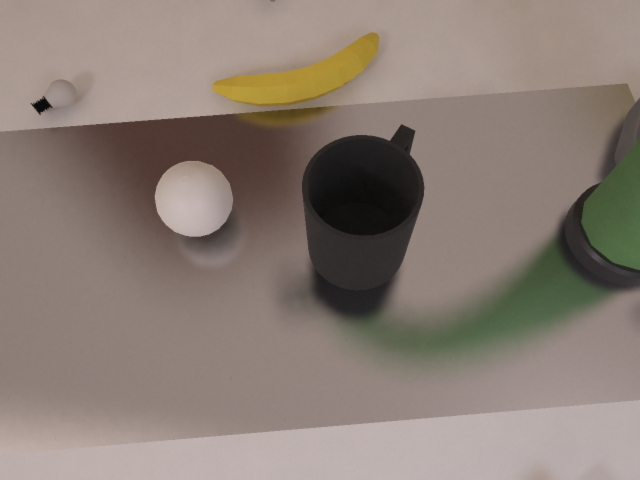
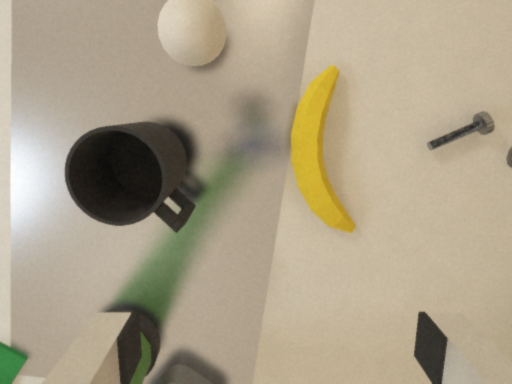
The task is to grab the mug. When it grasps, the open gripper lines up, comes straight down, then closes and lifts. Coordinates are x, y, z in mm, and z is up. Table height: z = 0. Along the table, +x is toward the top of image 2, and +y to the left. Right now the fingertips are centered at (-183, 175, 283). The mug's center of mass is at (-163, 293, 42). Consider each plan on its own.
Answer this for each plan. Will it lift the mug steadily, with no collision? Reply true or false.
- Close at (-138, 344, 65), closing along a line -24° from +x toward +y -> false
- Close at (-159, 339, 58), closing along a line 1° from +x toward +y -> false
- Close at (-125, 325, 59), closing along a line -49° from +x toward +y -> false
